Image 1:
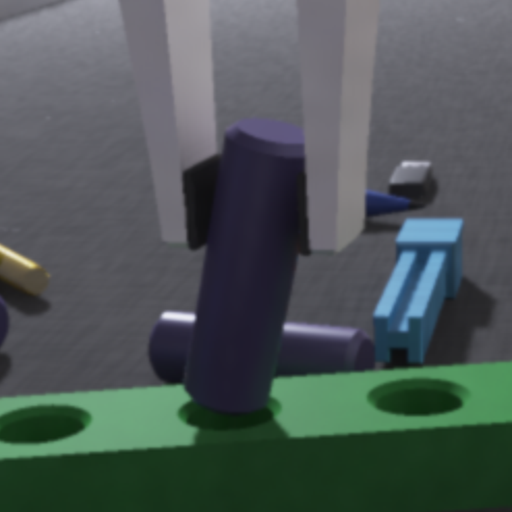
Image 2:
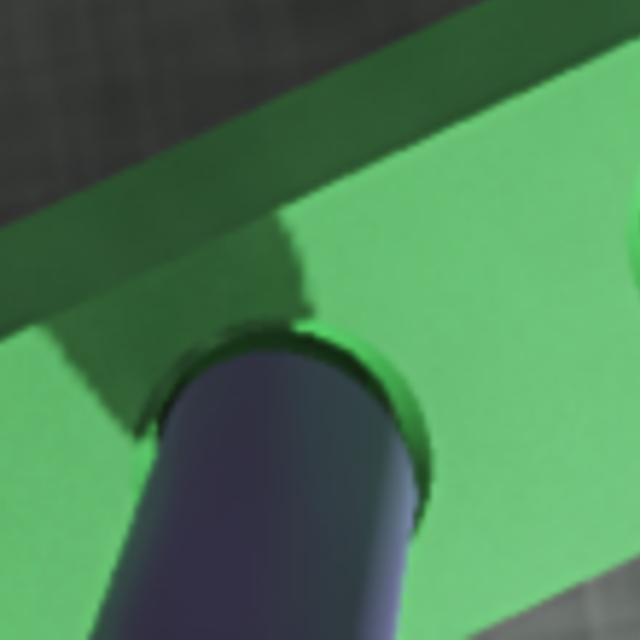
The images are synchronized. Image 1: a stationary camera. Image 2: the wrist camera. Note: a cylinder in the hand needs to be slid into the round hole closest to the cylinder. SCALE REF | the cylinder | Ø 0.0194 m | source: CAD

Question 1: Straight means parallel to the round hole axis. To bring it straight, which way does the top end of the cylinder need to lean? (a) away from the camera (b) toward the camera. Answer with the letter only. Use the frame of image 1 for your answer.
a

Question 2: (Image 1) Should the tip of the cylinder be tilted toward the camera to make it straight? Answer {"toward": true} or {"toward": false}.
{"toward": true}

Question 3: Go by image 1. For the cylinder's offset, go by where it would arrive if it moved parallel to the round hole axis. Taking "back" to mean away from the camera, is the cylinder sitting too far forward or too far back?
too far forward

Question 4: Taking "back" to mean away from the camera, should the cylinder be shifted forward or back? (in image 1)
back

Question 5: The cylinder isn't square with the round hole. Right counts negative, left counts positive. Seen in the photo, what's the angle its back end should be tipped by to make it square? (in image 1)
13°

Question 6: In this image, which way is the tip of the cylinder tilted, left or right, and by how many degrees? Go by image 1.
Left, 13 degrees

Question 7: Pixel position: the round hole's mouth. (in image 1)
[229, 410]

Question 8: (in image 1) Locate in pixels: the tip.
[225, 398]

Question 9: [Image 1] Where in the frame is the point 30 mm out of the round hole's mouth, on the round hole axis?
[220, 279]

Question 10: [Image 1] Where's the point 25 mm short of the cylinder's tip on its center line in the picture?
[244, 294]

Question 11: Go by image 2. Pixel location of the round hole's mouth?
[281, 467]

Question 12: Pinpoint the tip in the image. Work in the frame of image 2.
[288, 467]

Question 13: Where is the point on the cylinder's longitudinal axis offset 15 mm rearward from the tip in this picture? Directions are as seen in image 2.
[260, 580]

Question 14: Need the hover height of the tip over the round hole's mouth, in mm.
3.4

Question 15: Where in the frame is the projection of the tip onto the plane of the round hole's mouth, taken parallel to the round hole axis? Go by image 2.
[282, 443]

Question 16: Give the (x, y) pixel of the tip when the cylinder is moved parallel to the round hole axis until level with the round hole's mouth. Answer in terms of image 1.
[226, 413]

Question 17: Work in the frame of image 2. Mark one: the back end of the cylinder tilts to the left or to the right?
left

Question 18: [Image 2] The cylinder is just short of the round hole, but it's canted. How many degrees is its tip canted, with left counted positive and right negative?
-14°

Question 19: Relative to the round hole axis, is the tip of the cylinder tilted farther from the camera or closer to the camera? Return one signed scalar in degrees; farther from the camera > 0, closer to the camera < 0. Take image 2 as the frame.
4

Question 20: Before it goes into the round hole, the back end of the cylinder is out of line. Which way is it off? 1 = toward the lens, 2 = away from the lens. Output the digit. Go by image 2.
1
